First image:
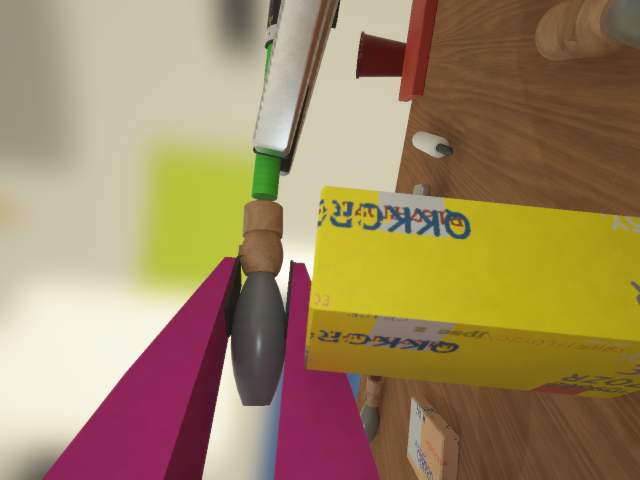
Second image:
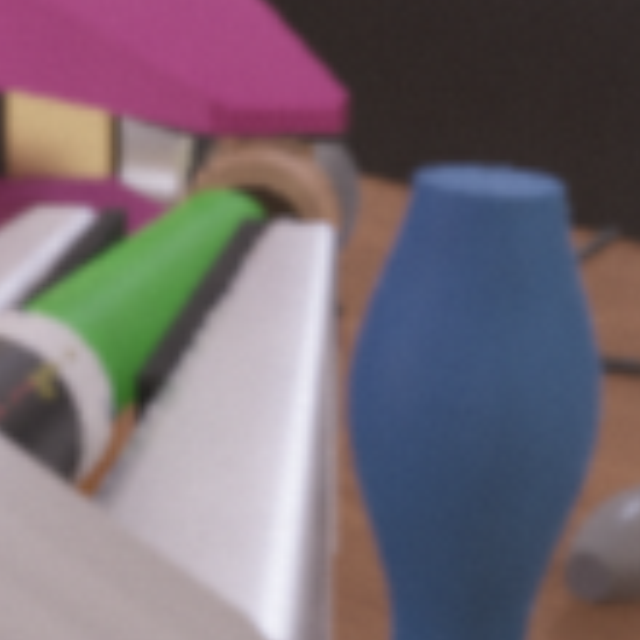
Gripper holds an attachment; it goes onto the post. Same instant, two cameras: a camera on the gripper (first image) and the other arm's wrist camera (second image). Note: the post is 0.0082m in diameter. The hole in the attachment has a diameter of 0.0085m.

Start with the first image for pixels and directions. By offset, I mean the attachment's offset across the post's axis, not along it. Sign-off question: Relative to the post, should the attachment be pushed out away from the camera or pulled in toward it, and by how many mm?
In toward the camera, 1.8 mm

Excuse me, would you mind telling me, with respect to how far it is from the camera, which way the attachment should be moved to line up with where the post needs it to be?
Nearer the camera

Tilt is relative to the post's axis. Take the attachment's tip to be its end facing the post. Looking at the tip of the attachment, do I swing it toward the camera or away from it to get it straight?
Toward

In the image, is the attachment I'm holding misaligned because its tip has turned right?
No
